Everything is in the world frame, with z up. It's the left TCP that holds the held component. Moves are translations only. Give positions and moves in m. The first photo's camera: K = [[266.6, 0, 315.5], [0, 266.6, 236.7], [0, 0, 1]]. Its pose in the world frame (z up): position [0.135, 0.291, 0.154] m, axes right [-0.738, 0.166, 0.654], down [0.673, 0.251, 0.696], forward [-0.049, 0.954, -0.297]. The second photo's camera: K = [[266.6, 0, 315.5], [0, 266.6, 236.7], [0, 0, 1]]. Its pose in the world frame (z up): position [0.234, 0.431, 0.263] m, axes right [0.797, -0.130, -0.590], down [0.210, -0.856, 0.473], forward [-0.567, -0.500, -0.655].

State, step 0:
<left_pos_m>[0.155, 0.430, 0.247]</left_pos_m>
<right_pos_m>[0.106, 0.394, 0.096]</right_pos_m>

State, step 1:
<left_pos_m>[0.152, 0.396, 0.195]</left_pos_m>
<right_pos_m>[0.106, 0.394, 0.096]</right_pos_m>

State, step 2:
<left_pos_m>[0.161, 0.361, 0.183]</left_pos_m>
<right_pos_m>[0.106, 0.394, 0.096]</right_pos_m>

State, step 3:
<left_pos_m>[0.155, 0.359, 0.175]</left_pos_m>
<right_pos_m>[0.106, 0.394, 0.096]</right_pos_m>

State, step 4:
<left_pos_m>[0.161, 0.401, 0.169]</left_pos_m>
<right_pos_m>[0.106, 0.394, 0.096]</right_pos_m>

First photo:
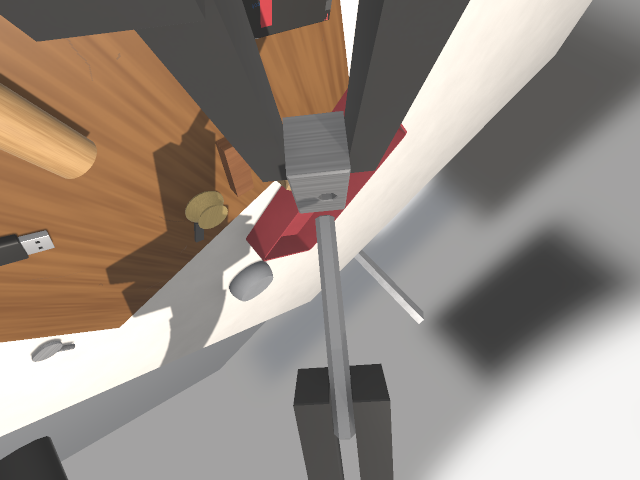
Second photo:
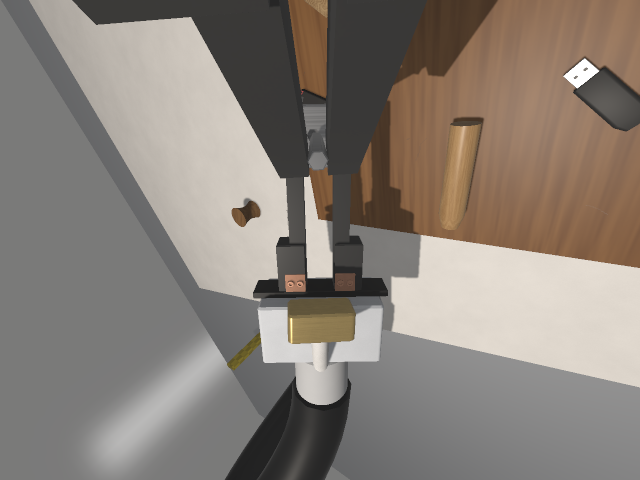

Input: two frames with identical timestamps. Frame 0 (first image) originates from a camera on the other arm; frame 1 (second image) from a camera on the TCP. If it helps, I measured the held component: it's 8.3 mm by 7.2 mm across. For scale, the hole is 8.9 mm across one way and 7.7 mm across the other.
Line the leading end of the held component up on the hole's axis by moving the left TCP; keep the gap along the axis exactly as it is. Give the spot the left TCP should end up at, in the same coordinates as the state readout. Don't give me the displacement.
[0.159, 0.402, 0.170]

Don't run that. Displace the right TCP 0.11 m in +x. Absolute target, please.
[0.216, 0.394, 0.096]
